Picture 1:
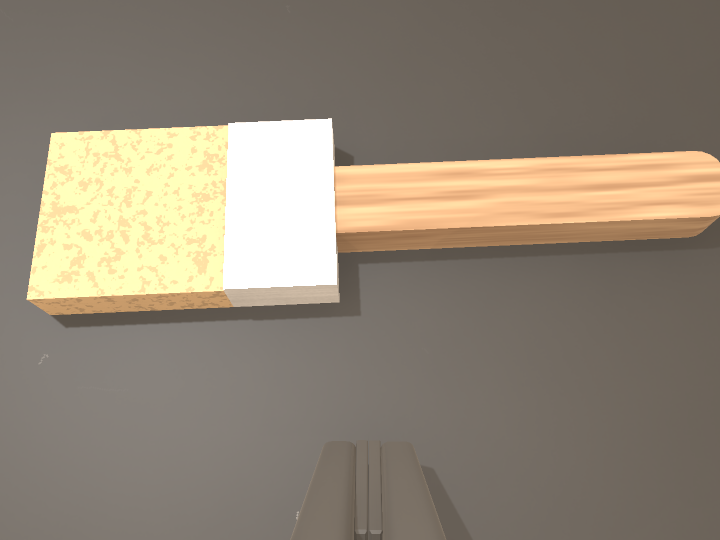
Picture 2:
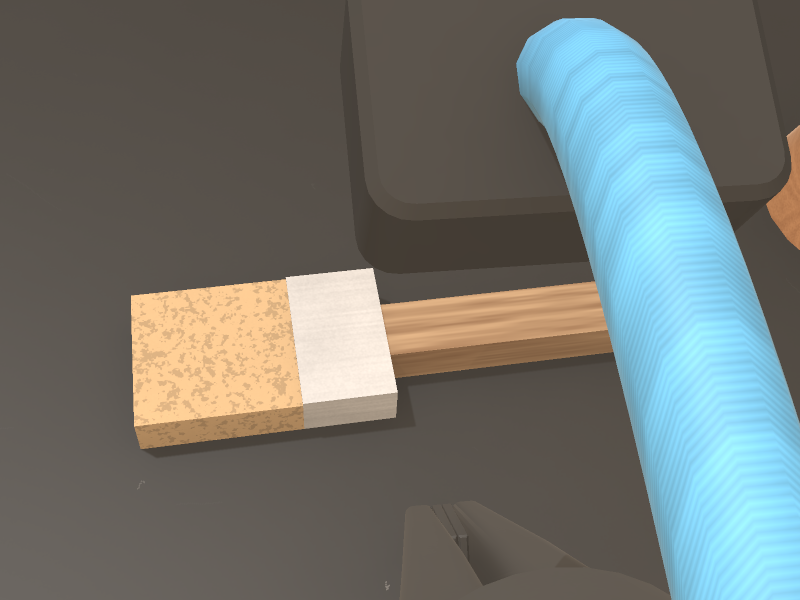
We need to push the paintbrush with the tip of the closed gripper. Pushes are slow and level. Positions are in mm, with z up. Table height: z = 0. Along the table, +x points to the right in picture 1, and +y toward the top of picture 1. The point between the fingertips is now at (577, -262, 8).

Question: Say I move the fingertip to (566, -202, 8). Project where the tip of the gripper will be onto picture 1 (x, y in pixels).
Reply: (324, 209)

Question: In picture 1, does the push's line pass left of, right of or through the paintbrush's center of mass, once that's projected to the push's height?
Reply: Through it

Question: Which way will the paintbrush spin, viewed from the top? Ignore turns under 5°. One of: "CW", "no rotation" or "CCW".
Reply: no rotation
